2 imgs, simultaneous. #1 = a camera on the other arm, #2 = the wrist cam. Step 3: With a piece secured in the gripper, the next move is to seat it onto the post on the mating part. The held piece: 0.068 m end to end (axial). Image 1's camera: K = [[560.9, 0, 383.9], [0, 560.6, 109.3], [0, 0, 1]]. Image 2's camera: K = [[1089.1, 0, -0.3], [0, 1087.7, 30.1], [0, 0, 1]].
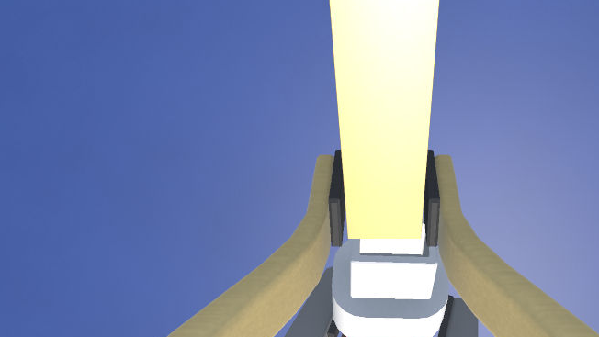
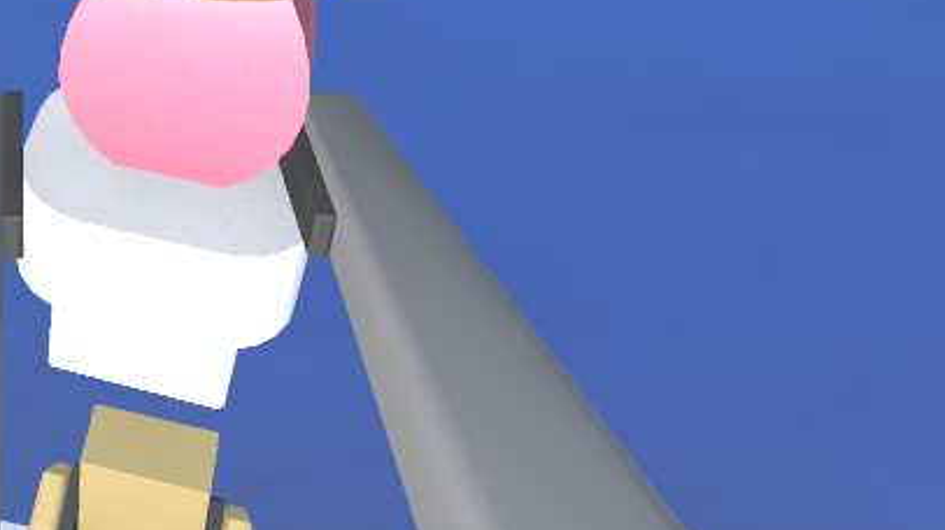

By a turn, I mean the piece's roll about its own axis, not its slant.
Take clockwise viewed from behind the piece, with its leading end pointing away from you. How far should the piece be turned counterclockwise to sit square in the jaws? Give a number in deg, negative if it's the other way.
16

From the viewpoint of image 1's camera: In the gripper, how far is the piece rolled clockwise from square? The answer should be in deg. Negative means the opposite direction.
-16

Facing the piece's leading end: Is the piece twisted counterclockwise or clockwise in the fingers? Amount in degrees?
16 deg counterclockwise

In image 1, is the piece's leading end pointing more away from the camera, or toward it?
toward
